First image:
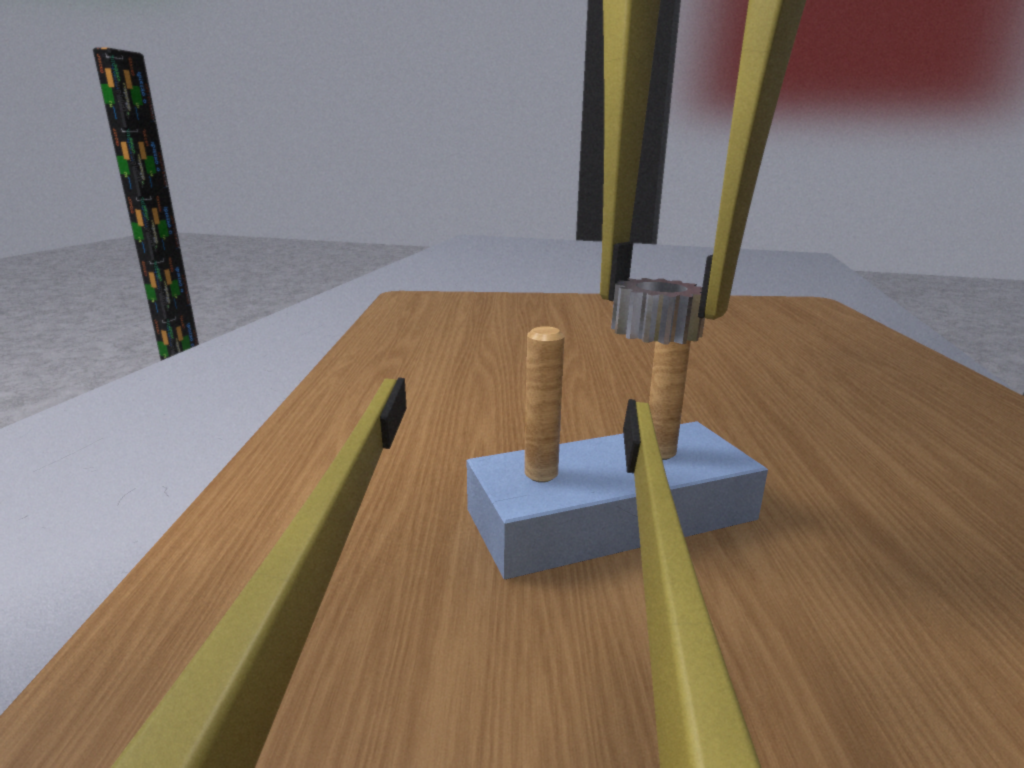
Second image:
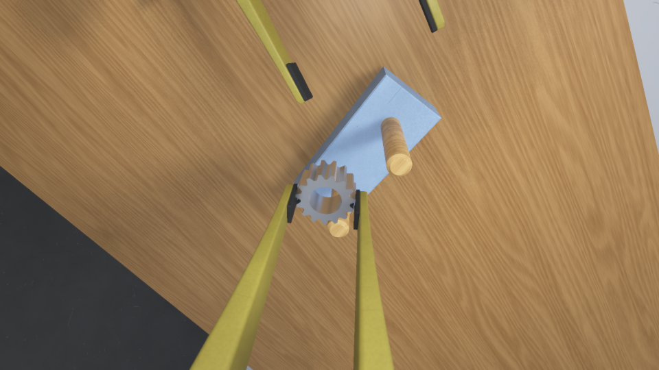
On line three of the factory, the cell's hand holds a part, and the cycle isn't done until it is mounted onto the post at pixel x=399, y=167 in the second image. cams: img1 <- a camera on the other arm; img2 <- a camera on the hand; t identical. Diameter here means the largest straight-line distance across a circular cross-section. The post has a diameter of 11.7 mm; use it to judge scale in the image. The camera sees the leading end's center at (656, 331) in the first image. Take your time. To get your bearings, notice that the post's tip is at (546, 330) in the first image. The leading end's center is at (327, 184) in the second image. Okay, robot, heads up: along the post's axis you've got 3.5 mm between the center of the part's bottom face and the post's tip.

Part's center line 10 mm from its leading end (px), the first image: (660, 297)
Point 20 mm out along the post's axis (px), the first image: (548, 266)
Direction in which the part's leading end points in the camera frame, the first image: [-0.04, 0.93, 0.36]
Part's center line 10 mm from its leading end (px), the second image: (325, 196)
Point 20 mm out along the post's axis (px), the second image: (404, 190)
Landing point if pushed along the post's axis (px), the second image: (328, 180)
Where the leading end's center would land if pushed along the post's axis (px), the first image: (654, 342)
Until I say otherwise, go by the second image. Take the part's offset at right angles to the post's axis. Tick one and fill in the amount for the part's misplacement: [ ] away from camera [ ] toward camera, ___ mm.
Away from camera, 7 mm
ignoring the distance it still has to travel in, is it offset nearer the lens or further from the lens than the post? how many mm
further from the lens, 7 mm
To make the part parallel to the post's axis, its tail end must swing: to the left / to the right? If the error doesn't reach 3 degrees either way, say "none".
none
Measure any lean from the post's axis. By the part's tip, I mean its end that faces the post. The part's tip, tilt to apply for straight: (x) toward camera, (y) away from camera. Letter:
y
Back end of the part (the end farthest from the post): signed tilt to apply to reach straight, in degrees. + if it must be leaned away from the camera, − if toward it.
-2°
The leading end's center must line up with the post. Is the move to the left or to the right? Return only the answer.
Right
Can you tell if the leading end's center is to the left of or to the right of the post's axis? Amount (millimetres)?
Left, 33 mm
